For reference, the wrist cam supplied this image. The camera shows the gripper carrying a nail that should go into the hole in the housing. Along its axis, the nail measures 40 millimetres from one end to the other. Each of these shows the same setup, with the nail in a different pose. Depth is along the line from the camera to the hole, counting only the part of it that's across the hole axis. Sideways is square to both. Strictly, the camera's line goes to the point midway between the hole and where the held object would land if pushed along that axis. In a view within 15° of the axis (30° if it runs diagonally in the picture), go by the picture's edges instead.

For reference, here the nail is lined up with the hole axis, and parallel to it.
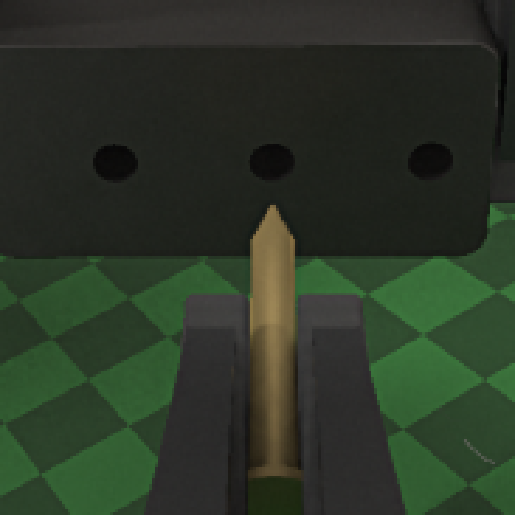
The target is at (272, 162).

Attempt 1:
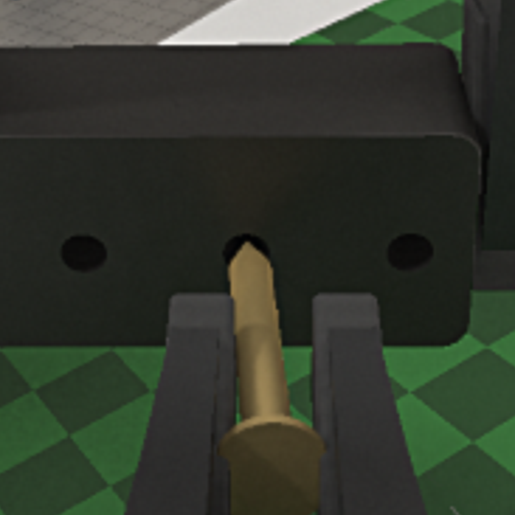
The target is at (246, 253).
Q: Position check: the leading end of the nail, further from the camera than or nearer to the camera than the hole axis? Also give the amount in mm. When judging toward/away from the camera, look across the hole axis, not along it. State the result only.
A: 1 mm nearer
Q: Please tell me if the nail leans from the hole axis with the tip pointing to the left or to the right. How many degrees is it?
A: 3 degrees left
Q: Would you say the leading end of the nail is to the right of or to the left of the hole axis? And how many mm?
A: 0 mm
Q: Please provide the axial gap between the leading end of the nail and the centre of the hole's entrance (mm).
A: 0

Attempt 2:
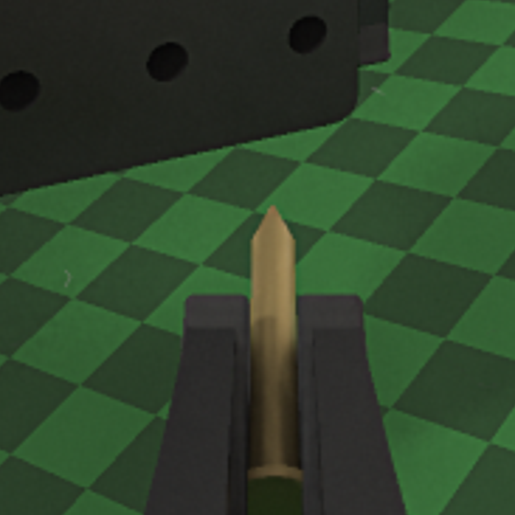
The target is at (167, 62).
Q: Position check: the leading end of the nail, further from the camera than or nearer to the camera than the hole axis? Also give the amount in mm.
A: 8 mm further
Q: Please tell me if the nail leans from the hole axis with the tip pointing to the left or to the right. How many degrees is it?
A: 20 degrees right
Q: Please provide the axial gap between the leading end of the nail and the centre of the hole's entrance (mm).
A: 19

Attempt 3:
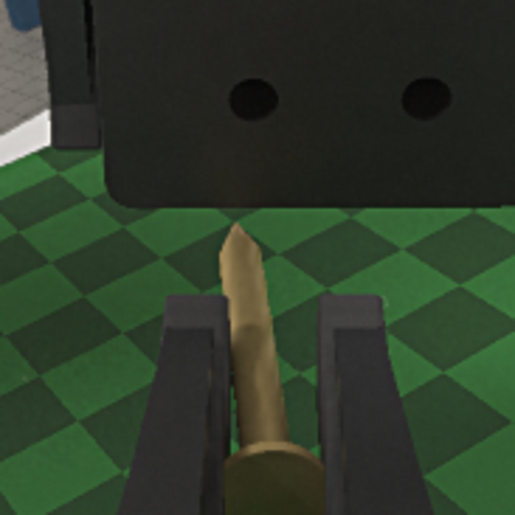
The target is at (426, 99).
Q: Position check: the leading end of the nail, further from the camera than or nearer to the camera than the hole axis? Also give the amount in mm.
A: 12 mm further
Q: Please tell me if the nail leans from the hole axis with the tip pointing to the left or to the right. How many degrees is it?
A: 5 degrees left
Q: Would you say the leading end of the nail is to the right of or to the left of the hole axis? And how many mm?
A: 19 mm left
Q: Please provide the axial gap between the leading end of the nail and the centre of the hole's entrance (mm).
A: 0

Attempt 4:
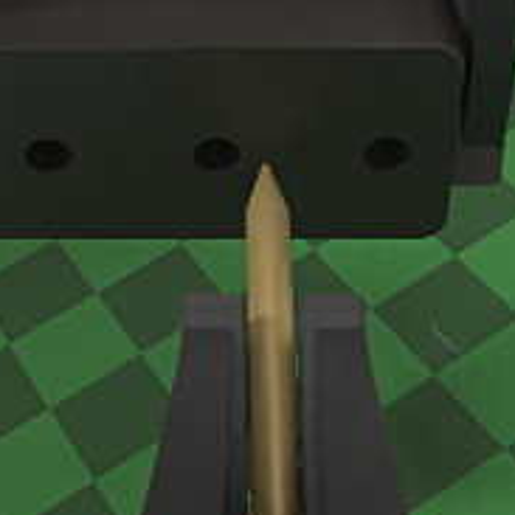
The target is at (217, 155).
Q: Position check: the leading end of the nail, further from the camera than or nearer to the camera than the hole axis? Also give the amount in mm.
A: 1 mm further
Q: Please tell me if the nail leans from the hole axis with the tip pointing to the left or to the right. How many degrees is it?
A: 2 degrees left
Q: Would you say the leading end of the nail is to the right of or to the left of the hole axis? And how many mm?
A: 5 mm right
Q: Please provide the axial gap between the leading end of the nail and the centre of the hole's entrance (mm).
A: 1

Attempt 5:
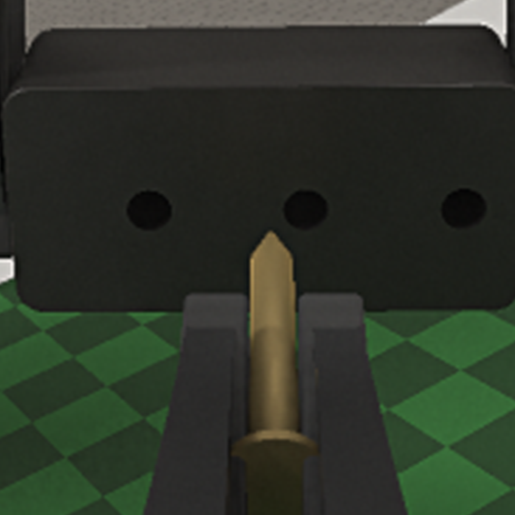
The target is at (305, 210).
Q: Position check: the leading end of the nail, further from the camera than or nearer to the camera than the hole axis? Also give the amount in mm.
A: 1 mm nearer
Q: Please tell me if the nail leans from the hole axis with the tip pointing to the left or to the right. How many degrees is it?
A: 0 degrees
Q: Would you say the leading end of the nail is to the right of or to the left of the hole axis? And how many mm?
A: 4 mm left
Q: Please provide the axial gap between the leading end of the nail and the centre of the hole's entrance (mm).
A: 7

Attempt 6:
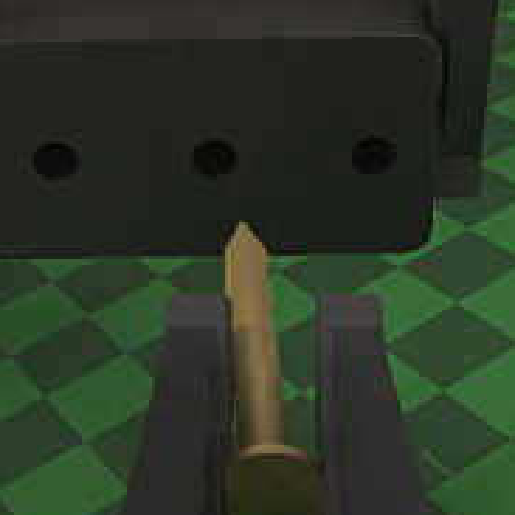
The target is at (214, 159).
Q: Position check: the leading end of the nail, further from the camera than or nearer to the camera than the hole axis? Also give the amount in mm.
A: 3 mm further
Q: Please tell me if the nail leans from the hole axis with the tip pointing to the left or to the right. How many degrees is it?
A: 3 degrees left
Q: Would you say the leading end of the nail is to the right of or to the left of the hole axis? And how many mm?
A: 3 mm right
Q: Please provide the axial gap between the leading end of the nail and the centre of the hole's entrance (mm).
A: 7

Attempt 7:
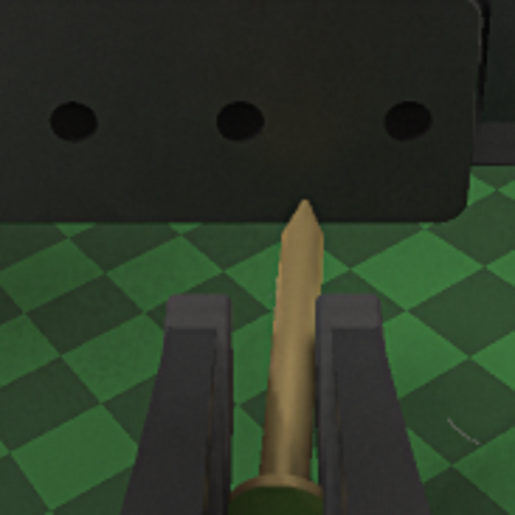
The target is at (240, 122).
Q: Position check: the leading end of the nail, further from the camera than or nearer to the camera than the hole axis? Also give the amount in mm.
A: 7 mm further
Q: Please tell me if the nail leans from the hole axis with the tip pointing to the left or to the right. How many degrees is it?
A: 4 degrees right
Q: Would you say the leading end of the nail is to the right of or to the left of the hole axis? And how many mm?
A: 6 mm right
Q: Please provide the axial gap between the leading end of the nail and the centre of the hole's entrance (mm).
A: 3
